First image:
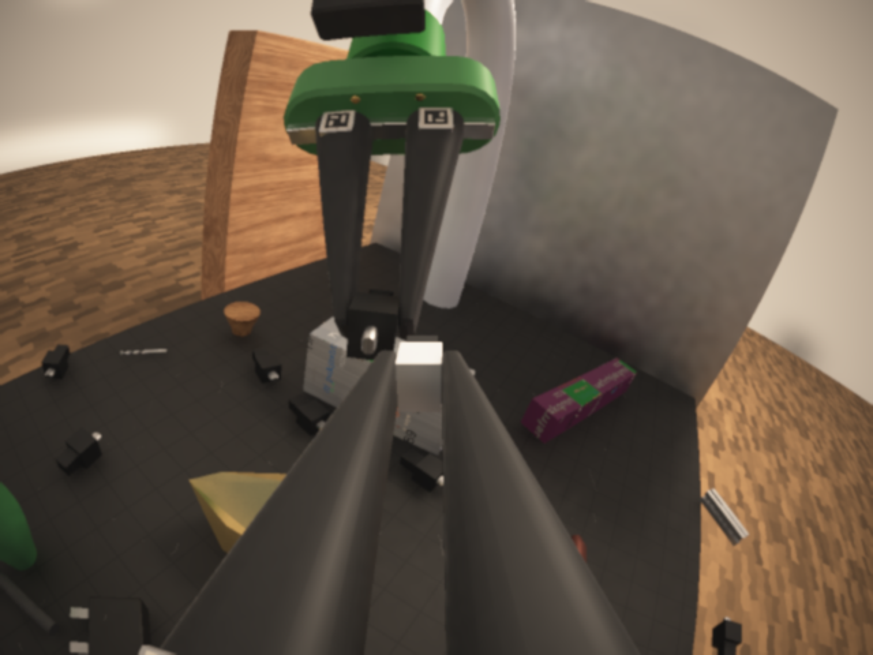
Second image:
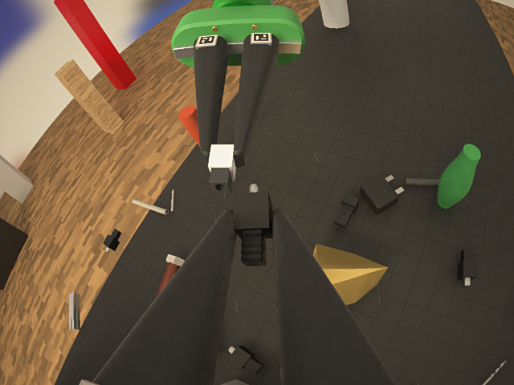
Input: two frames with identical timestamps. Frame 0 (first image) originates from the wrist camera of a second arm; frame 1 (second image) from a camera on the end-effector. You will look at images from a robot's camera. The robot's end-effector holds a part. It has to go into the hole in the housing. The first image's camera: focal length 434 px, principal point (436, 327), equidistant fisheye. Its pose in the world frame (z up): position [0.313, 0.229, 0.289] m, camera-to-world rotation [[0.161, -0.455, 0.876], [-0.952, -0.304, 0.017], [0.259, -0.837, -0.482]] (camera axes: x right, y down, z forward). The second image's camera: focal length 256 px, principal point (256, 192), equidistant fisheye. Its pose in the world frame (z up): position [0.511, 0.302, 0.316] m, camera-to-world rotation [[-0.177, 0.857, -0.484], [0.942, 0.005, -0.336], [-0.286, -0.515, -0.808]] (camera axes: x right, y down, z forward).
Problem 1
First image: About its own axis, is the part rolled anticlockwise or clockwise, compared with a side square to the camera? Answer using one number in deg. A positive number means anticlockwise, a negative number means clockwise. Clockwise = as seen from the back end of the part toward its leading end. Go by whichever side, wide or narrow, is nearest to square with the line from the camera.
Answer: -10.7

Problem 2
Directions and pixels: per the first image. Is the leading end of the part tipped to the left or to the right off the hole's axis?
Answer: Right

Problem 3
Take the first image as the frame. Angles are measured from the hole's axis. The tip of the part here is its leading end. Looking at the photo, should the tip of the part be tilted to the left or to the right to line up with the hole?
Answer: To the left.
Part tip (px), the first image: (368, 345)
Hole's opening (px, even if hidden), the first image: (422, 353)
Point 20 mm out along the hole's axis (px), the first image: (425, 331)
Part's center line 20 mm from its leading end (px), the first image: (374, 324)
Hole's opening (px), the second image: (220, 187)
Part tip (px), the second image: (254, 186)
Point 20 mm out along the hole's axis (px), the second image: (217, 221)
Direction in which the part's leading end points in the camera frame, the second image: [0.00, -0.90, 0.43]
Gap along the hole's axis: 0.02 cm
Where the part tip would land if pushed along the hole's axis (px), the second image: (254, 186)
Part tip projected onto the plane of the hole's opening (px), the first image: (368, 346)

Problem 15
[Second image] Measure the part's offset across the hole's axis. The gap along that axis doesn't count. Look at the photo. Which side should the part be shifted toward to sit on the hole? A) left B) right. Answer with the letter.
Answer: A

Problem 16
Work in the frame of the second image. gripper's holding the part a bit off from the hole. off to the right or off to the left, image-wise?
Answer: to the right

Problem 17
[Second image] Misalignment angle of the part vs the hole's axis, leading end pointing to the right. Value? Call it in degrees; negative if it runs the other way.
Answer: -2.1

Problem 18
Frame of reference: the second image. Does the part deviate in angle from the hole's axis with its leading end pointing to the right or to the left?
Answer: Left
